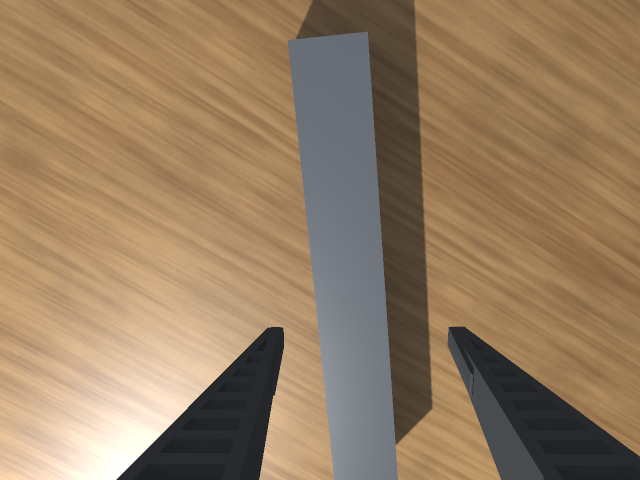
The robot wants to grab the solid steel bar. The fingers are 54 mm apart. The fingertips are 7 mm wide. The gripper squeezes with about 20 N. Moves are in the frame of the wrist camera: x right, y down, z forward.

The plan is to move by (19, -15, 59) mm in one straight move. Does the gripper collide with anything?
No.

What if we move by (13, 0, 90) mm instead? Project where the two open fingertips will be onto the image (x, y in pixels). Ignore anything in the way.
(322, 304) and (431, 303)

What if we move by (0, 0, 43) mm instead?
(291, 317) and (422, 317)

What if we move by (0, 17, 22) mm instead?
(287, 371) and (433, 370)

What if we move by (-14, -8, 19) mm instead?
(249, 305) and (396, 304)

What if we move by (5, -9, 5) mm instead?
(300, 306) and (460, 306)

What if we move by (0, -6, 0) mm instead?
(283, 317) and (447, 317)

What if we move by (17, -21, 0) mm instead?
(336, 274) and (500, 273)
